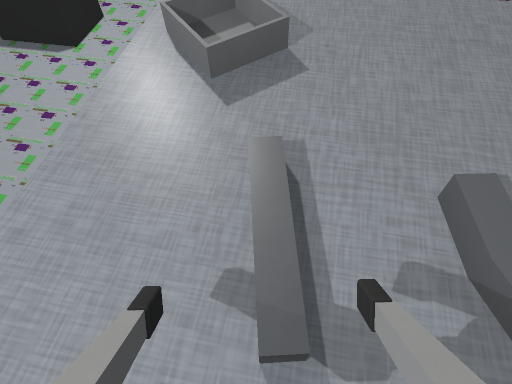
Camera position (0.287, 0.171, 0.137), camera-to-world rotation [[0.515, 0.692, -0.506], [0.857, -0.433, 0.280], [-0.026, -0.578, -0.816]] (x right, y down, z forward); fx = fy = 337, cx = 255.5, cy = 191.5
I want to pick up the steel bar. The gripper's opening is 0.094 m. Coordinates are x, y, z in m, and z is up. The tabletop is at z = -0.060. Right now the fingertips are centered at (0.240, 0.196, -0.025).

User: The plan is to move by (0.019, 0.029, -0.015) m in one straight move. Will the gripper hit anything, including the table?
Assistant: No.

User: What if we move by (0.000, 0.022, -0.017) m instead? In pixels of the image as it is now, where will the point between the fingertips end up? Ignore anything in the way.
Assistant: (295, 285)

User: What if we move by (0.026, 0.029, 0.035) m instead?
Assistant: (356, 285)
